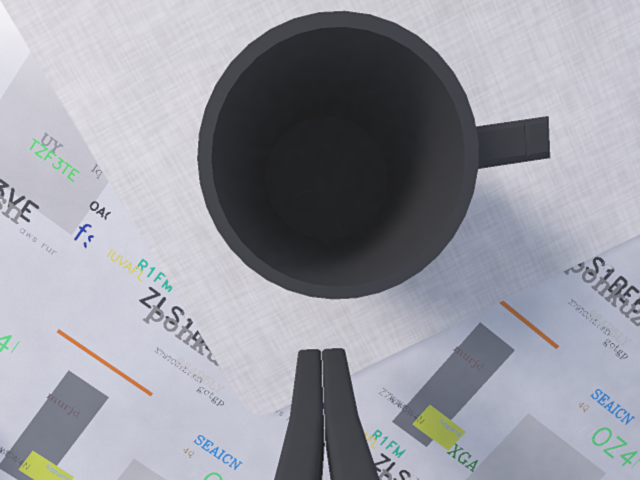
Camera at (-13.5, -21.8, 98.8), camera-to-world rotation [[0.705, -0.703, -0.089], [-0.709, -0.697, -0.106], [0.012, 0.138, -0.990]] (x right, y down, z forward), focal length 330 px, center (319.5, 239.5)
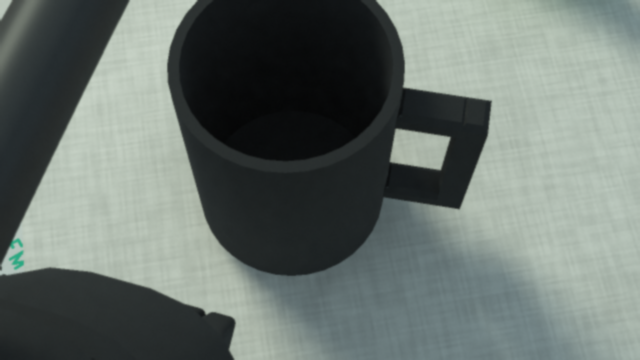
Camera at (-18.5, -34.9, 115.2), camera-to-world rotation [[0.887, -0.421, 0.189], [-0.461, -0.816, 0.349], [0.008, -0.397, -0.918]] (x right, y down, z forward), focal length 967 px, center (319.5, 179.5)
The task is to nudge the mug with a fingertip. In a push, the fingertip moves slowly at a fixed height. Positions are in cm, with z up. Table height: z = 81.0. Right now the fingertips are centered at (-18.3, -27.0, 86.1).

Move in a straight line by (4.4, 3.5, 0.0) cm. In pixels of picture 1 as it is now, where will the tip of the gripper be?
(339, 231)

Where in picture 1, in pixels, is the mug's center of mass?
(345, 173)

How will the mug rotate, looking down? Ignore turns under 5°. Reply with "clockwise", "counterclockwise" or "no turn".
no turn
